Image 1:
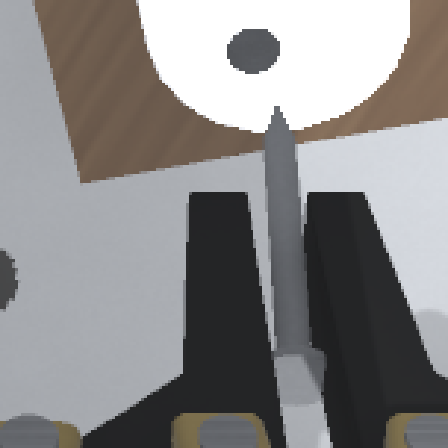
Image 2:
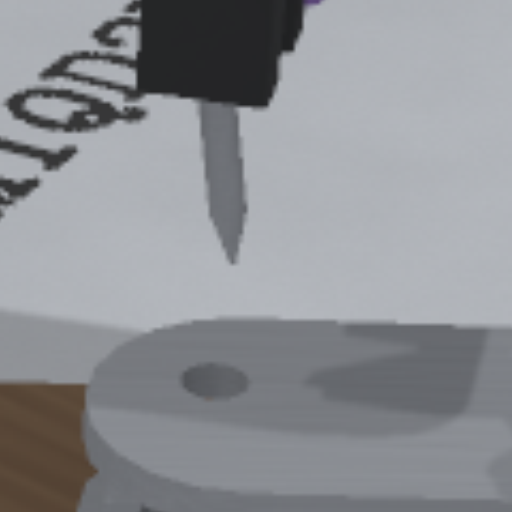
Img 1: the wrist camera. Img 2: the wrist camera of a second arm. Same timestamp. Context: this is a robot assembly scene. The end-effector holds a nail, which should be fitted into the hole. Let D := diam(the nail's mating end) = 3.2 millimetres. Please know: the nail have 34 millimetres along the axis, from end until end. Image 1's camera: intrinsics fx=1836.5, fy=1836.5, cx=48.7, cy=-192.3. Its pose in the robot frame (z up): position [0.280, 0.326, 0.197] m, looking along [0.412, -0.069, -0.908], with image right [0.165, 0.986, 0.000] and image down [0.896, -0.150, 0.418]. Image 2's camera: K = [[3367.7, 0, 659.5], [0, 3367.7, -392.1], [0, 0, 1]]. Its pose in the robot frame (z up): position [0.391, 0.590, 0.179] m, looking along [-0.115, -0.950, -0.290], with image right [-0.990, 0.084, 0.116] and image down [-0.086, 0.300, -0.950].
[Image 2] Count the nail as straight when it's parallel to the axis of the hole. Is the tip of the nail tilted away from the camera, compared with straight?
No
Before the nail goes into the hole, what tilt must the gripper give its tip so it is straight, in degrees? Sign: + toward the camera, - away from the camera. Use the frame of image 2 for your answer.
-5°
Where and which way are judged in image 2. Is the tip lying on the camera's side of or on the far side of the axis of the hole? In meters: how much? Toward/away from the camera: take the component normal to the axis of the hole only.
0.0013 m to the camera's side
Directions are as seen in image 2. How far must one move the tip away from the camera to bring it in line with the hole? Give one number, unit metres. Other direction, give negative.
0.0013
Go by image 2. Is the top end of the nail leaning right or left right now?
Left
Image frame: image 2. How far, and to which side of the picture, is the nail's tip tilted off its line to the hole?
10° to the right
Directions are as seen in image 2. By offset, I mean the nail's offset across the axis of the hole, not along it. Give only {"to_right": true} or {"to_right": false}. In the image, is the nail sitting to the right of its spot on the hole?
{"to_right": true}
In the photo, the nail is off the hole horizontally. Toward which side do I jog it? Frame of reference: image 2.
The left side
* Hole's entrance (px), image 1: (253, 50)
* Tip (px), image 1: (276, 107)
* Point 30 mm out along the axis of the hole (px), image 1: (285, 223)
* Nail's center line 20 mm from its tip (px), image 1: (287, 258)
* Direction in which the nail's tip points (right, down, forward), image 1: [0.05, -0.58, 0.82]
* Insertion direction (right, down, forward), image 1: [0.00, -0.42, 0.91]
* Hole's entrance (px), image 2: (214, 381)
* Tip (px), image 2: (233, 264)
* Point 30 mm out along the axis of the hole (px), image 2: (242, 65)
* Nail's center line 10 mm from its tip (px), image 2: (222, 154)
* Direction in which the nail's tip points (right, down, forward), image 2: [0.06, 0.97, 0.23]
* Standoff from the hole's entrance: 0.0121 m
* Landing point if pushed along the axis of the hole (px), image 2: (222, 389)
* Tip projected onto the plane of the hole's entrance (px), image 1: (264, 44)
